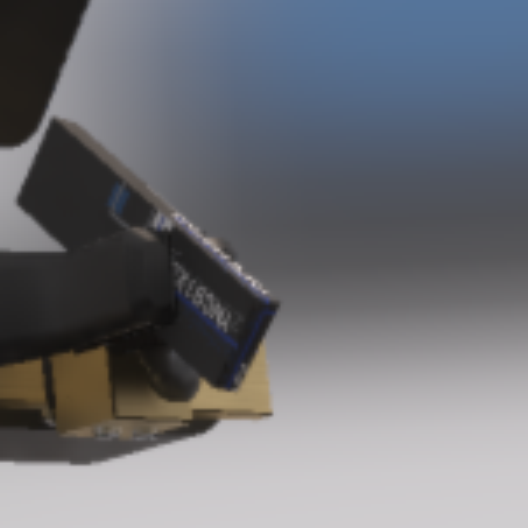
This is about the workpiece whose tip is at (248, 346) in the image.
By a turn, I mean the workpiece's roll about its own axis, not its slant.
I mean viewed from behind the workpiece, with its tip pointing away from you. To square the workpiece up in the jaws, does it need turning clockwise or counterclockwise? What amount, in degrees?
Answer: clockwise, 6°
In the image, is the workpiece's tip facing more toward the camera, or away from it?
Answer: toward
